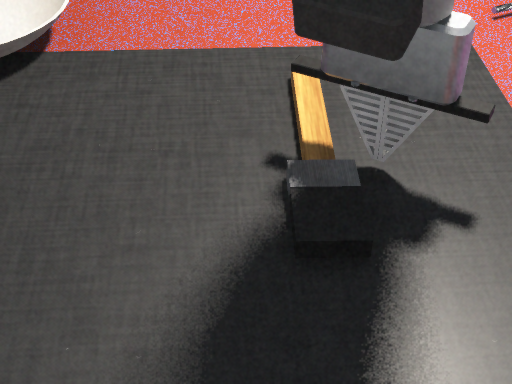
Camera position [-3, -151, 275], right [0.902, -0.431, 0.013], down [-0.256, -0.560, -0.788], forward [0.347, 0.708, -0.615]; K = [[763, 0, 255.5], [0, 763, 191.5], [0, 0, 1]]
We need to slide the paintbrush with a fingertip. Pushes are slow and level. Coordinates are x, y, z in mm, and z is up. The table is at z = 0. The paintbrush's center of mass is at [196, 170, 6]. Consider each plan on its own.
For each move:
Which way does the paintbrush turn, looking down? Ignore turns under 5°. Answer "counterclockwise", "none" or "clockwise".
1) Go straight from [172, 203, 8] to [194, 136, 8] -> counterclockwise
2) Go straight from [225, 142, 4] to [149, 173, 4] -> clockwise
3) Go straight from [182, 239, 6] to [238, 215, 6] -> clockwise
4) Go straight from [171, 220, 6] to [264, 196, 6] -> clockwise
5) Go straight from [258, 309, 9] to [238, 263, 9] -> none
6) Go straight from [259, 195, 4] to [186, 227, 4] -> counterclockwise
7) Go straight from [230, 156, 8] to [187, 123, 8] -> clockwise
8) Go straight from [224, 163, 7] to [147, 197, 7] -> counterclockwise
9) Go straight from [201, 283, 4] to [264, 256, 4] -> clockwise
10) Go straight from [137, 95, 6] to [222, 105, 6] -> counterclockwise
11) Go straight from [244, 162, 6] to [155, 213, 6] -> counterclockwise
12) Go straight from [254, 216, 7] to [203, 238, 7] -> counterclockwise
